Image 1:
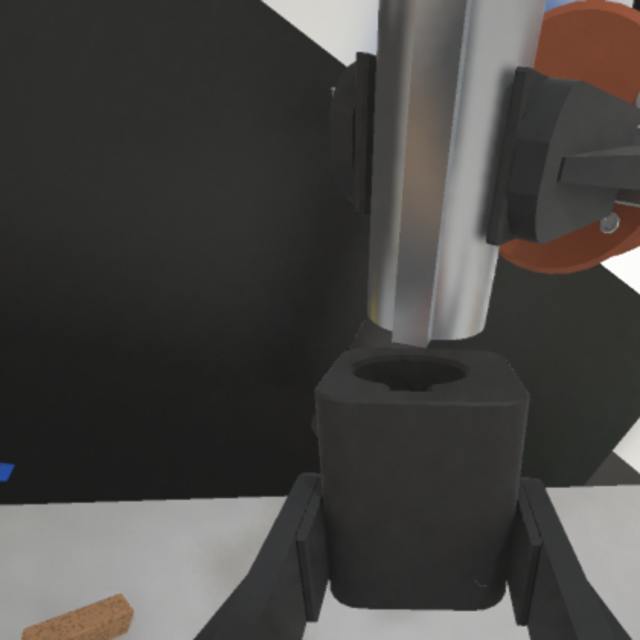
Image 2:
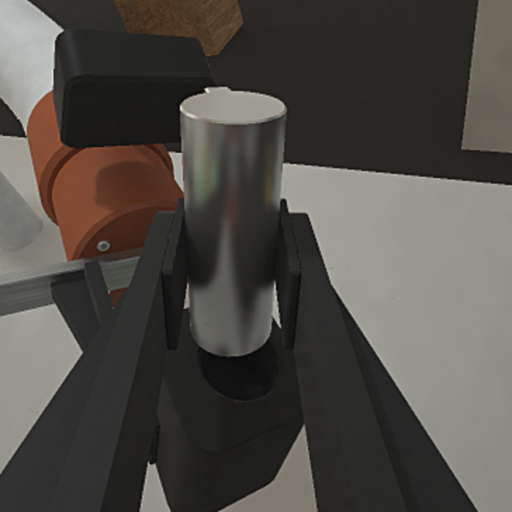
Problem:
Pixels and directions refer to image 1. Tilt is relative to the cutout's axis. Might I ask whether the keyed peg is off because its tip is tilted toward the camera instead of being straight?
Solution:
No
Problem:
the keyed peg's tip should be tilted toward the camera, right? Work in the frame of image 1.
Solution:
yes
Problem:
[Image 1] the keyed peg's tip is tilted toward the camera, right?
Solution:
no
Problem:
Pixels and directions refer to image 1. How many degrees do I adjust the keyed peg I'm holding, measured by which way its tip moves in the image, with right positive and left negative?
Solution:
5°
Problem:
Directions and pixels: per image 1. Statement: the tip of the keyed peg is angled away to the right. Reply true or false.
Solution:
false
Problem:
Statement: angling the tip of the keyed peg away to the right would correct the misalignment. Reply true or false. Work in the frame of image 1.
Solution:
true
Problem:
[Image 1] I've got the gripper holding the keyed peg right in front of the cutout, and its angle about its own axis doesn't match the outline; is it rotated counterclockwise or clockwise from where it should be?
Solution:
It's rotated 11° clockwise from where it should be.
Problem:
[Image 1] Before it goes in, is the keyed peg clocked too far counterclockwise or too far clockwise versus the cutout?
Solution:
clockwise
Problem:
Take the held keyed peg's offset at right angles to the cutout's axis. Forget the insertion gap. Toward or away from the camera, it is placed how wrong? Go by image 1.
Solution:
Too much toward the camera
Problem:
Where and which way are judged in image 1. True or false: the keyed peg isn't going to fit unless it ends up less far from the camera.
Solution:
False
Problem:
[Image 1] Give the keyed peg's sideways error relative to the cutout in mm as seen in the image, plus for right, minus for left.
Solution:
+2.8 mm
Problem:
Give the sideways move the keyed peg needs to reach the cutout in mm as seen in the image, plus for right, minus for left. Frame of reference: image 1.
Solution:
-2.8 mm
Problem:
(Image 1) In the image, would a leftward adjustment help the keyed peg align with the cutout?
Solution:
Yes
